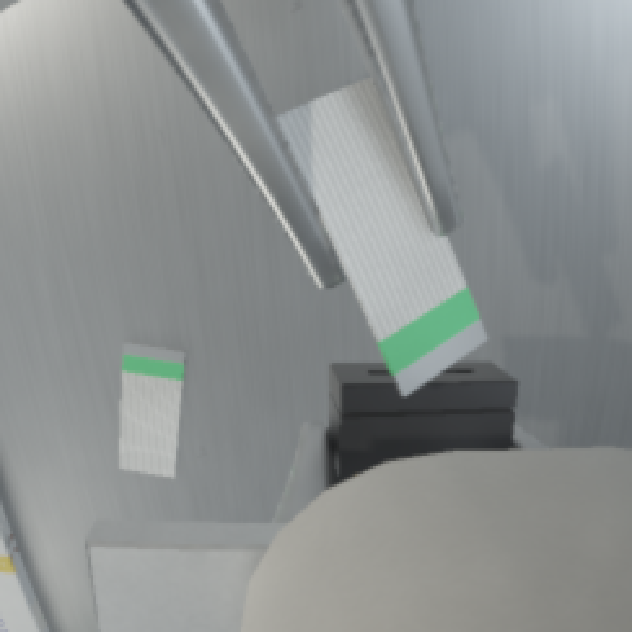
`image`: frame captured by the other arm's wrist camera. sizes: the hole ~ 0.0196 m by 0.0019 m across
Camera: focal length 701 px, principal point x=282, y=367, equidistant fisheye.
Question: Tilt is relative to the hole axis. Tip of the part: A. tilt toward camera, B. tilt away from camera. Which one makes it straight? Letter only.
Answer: A
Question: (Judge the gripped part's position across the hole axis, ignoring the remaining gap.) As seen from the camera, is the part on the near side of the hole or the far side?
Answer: near
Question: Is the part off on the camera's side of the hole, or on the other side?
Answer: the camera's side
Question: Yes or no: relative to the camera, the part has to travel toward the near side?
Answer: No
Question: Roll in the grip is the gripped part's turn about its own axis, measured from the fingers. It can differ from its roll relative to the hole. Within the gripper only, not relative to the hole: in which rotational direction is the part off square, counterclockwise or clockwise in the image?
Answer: Counterclockwise
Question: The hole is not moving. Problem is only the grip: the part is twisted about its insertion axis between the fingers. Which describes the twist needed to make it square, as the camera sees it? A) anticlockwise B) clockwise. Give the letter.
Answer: B
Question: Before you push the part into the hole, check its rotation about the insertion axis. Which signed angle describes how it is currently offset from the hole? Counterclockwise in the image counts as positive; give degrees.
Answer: +20°
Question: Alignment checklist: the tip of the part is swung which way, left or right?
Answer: right
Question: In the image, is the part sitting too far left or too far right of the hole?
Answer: Right
